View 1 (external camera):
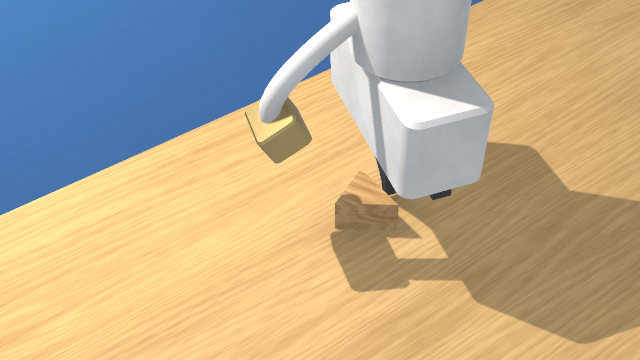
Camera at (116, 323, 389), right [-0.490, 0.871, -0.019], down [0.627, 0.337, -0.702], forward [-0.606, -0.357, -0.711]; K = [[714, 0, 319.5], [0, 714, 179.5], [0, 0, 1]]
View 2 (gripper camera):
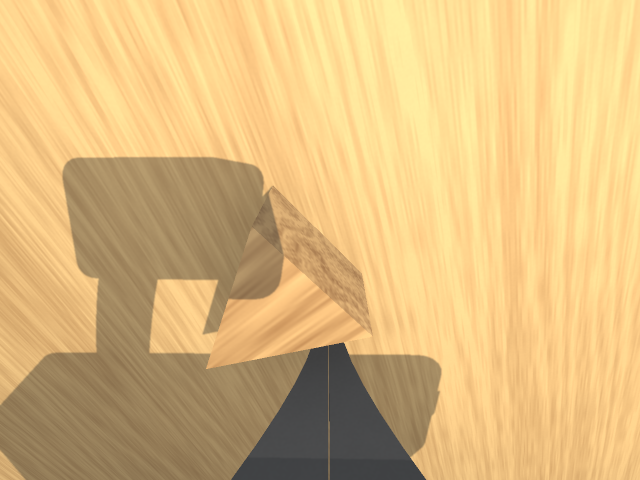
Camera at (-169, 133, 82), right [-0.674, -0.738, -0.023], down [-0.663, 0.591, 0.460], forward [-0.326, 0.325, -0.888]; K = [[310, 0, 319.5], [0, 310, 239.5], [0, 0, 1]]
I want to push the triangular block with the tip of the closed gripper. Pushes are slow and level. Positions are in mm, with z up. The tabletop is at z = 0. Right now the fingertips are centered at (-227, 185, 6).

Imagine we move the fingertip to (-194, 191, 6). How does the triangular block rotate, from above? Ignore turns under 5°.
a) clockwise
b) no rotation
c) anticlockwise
a
